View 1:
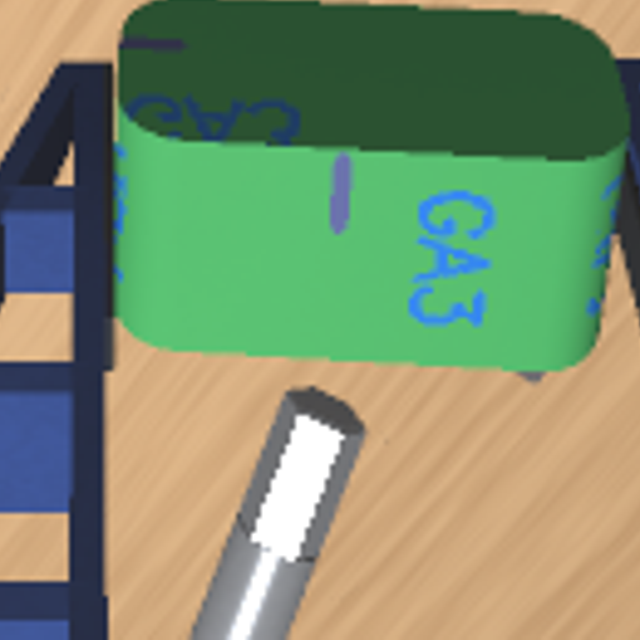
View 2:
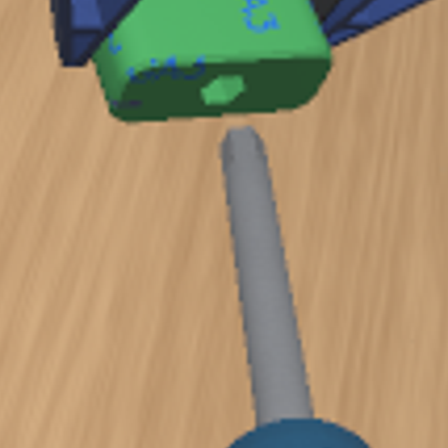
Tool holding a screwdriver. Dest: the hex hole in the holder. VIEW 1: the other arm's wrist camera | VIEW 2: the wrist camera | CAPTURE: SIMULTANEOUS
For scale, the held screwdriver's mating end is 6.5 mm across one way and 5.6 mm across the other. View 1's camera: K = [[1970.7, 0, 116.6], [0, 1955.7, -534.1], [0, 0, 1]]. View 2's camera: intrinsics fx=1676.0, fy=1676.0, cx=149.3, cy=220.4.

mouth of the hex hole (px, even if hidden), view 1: (348, 284)
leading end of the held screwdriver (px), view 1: (327, 406)
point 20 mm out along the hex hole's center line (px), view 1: (332, 482)
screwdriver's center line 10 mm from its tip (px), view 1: (278, 533)
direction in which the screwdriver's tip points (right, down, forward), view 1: [0.37, -0.93, 0.02]
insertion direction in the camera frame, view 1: [0.02, -0.92, -0.39]
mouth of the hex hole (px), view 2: (223, 90)
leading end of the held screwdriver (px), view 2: (241, 143)
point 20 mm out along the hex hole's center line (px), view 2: (264, 201)
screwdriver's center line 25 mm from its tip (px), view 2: (255, 233)
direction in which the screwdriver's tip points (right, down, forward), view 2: [-0.03, -0.51, 0.86]
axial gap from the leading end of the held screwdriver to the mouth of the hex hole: 10.6 mm
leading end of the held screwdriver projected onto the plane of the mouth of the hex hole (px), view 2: (219, 84)
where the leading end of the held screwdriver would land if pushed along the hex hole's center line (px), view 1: (336, 298)
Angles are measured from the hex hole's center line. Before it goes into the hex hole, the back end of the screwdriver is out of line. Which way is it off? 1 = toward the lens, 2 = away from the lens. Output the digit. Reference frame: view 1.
1
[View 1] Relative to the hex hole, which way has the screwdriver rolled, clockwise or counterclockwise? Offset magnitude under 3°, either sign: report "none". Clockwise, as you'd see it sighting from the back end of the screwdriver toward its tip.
counterclockwise
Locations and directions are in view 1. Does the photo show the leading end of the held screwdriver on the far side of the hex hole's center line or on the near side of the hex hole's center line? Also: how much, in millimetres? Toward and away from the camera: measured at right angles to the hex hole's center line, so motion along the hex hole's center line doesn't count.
near side, 1.4 mm
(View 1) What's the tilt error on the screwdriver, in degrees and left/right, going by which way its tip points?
17° right
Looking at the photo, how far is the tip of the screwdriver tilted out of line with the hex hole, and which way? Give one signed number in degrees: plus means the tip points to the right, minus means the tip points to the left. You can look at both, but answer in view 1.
17°
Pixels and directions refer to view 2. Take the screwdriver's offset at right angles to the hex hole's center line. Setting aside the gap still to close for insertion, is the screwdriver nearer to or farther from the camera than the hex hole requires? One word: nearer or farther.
nearer
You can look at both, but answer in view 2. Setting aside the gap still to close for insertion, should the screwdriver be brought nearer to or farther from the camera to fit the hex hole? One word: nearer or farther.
farther
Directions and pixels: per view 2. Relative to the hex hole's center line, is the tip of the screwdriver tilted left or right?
right
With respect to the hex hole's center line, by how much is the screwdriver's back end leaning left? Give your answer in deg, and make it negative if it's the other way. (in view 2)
5
